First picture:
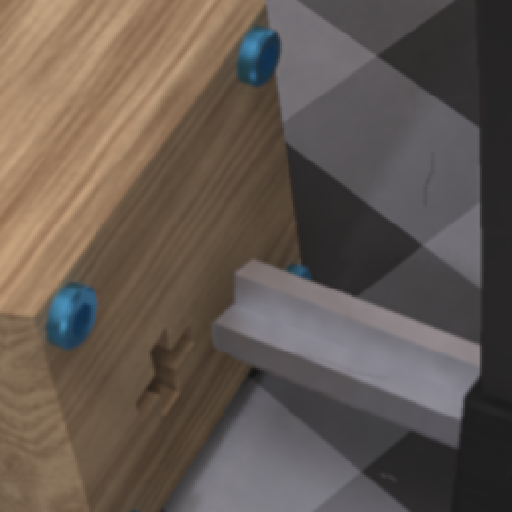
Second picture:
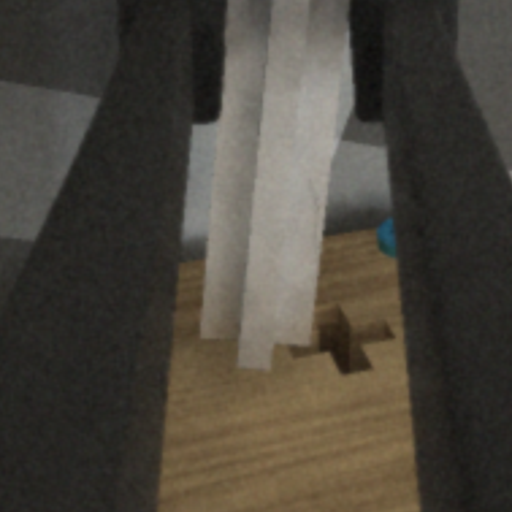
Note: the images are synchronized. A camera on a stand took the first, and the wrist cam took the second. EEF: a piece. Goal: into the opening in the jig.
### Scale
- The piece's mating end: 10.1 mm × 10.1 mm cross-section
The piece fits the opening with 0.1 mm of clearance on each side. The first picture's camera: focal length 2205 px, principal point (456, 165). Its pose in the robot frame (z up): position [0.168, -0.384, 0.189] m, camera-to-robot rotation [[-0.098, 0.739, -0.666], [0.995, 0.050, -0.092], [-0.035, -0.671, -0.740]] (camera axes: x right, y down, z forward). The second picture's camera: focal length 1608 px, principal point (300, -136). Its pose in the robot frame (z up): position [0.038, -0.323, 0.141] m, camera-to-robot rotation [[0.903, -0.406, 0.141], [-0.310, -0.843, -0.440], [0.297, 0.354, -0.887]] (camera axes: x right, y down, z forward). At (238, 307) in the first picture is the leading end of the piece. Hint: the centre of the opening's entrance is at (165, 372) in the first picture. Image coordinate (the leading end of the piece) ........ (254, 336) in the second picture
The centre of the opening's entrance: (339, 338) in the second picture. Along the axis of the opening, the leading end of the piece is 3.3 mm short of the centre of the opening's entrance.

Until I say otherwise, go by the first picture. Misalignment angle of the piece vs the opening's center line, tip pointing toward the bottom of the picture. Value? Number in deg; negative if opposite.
-1.9
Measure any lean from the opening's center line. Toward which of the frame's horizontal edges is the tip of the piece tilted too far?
Toward the top edge
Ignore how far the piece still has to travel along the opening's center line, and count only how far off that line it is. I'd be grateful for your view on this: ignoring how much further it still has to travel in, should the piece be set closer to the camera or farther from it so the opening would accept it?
closer
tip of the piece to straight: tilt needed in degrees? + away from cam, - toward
-5.1°
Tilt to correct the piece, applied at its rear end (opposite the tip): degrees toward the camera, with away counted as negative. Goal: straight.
-5.1°
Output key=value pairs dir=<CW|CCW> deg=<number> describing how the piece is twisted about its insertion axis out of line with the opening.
dir=CW deg=16.8
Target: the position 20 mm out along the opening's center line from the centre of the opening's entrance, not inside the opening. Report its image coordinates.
(352, 440)
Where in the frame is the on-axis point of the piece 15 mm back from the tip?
(370, 359)
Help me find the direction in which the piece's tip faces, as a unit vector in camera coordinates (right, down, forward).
[-0.87, -0.30, 0.39]
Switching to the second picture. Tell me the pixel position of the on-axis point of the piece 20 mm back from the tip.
(272, 156)
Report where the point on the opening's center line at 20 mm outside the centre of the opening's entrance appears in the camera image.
(342, 159)
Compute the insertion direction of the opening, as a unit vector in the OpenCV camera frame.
[0.00, 0.93, 0.37]
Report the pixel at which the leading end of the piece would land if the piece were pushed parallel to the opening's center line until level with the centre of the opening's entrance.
(254, 364)
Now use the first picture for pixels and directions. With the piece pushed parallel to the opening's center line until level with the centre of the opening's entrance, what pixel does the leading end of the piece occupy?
(208, 297)
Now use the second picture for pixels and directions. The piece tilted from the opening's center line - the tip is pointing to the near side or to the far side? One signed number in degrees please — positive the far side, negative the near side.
+1.9
